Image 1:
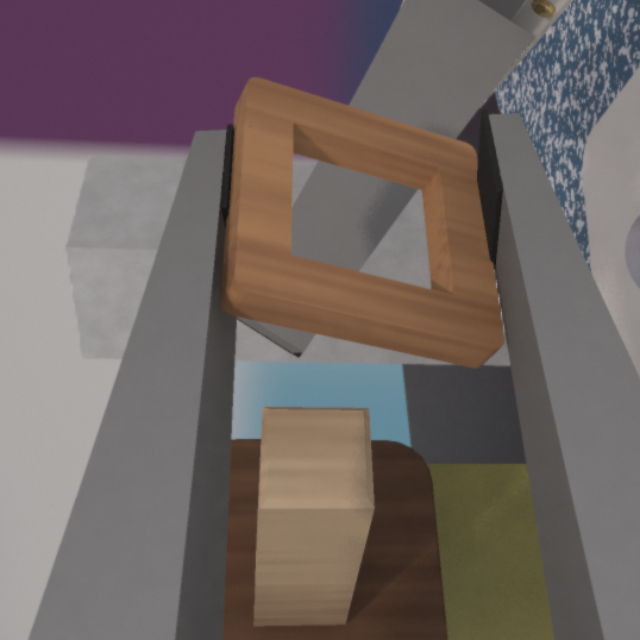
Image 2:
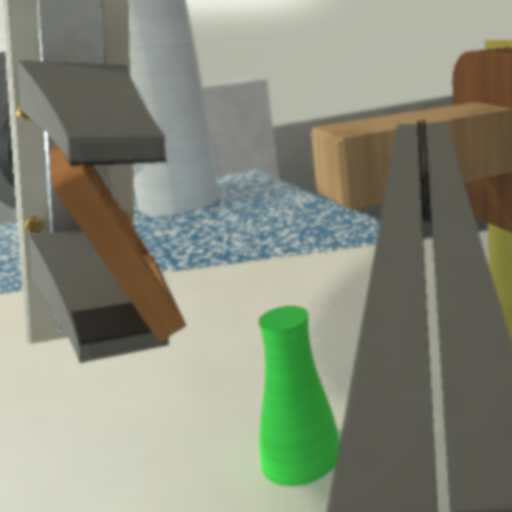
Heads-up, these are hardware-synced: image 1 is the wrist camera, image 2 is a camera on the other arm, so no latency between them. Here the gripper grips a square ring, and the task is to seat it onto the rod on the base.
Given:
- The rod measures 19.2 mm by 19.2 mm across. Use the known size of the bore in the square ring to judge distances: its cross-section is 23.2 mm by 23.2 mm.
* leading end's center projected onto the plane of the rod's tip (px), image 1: [328, 412]
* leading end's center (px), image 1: [354, 231]
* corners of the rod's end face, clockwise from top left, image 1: [269, 409], [363, 410], [367, 498], [267, 498]
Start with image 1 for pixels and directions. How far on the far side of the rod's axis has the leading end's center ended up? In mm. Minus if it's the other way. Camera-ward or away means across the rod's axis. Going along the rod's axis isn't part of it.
8.0
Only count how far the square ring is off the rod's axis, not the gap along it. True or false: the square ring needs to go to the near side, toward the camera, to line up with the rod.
True
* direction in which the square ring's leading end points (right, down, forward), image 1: [-0.43, 0.60, 0.68]
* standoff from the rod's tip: 49.6 mm
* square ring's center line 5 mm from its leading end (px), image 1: [369, 209]
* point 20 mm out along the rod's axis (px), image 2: [252, 183]
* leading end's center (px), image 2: [128, 227]
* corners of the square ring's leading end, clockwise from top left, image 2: [74, 136], [158, 266], [188, 328], [85, 171]
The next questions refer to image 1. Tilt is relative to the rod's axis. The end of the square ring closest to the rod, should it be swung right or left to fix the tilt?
It should be swung right.
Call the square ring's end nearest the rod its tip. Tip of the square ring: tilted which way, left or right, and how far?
19° to the left
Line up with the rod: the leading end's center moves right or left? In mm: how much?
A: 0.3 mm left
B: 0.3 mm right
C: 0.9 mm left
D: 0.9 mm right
C
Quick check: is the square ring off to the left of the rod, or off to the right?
It's off to the right.
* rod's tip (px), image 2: [327, 168]
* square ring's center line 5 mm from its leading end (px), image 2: [105, 239]
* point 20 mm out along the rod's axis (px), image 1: [325, 391]
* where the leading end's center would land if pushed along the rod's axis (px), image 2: [340, 182]
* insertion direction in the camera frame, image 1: [-0.12, 0.67, 0.74]
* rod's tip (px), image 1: [317, 452]
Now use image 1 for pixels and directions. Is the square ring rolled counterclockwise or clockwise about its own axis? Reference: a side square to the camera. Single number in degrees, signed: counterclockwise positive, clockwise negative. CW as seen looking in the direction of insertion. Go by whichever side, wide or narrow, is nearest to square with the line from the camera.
28
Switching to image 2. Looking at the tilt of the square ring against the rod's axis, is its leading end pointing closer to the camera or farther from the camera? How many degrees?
closer, 8°
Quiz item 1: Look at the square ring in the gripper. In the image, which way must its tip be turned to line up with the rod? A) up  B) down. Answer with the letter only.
B
